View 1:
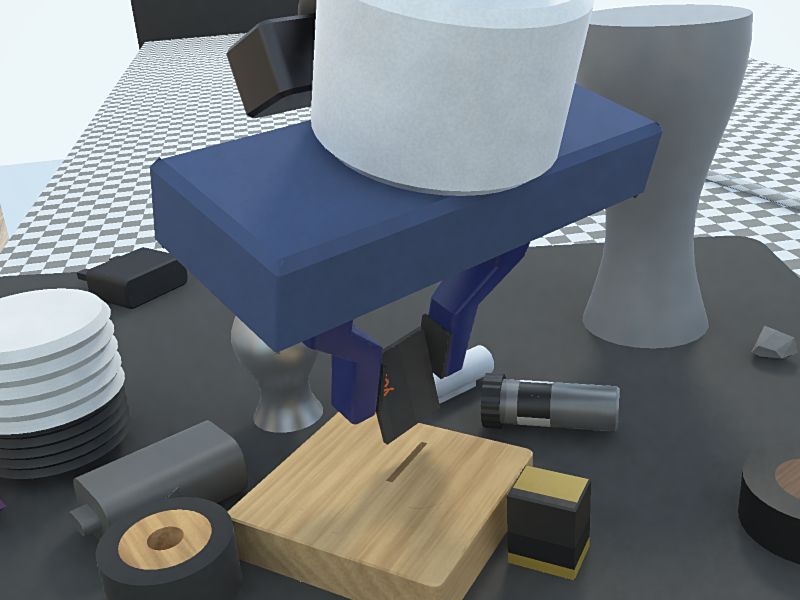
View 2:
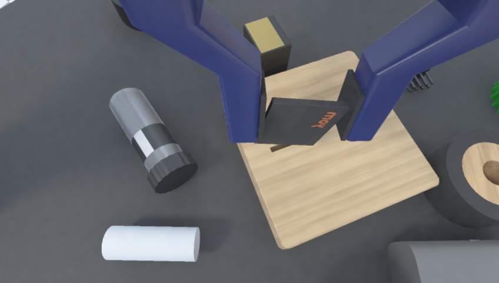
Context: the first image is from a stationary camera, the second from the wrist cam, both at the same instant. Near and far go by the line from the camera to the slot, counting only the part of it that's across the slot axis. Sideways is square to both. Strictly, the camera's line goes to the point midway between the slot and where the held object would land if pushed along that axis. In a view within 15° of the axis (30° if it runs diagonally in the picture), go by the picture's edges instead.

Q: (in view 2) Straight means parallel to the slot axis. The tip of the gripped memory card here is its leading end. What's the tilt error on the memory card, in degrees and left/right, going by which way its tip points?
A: 8° left
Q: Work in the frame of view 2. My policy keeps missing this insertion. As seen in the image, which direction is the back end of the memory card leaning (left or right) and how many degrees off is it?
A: Right, 8 degrees
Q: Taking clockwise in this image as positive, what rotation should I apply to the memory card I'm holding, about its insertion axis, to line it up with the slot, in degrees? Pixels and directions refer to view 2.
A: -20°
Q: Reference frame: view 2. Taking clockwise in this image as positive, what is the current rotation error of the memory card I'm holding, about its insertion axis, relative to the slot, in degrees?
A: +20°
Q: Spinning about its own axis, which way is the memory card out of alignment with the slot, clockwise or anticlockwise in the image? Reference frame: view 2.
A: It's out clockwise.
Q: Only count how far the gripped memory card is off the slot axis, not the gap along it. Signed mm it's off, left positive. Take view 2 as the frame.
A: 4.7 mm
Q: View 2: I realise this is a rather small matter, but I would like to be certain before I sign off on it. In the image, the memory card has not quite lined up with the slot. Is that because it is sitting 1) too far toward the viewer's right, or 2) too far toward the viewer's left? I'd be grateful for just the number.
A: 2
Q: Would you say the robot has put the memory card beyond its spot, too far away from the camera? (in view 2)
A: No
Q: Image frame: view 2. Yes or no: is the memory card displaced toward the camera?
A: Yes
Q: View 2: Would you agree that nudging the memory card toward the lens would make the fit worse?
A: Yes
